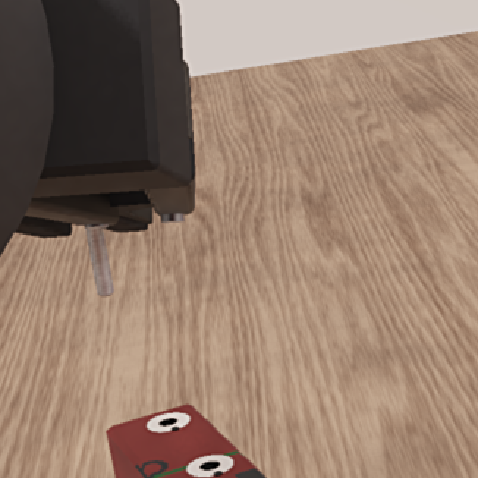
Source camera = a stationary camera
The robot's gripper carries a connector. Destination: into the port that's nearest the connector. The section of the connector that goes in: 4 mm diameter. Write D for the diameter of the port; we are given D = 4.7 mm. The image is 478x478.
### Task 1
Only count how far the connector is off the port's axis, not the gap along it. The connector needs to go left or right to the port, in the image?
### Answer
Right

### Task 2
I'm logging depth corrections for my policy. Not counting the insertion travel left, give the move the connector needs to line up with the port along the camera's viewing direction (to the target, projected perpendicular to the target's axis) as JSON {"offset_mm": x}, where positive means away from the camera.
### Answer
{"offset_mm": -5.3}
